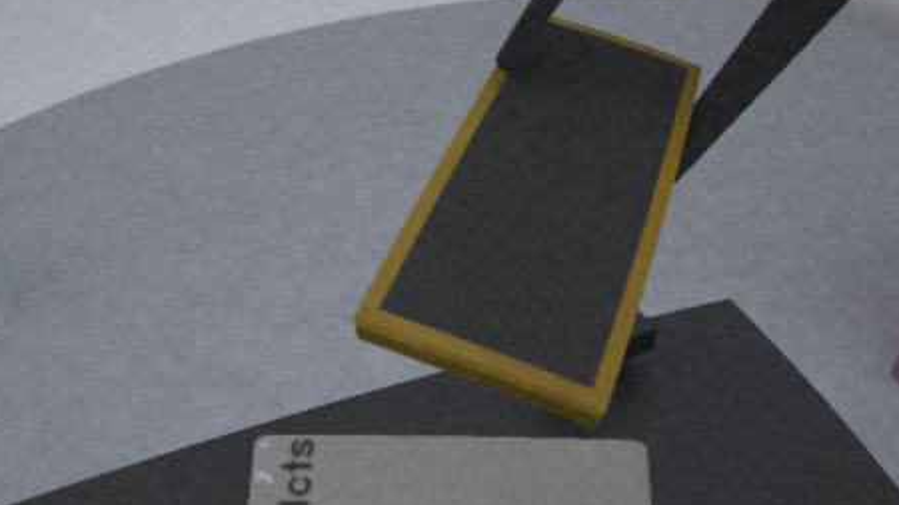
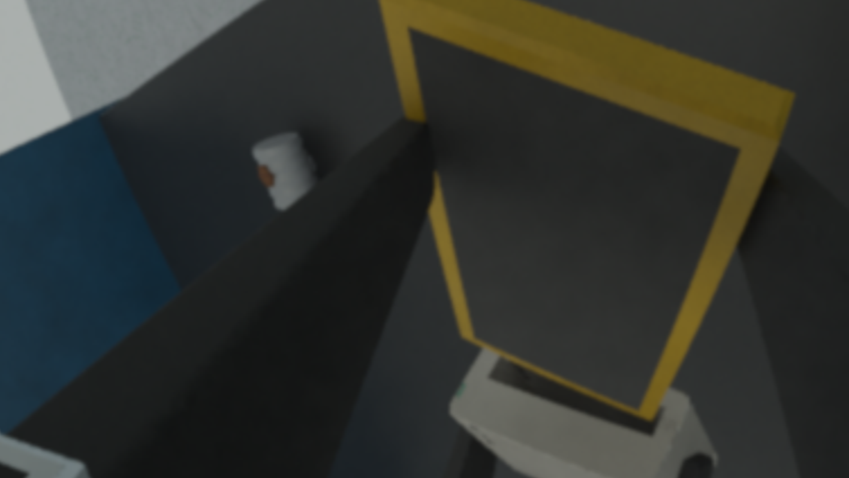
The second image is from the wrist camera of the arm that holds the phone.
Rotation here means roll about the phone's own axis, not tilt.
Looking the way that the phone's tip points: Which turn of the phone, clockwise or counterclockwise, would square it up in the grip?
Counterclockwise
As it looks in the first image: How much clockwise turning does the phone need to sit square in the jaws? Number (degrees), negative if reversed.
22
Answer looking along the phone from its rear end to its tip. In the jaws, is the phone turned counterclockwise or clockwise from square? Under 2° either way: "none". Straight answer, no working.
Clockwise
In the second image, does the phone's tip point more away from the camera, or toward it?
Away
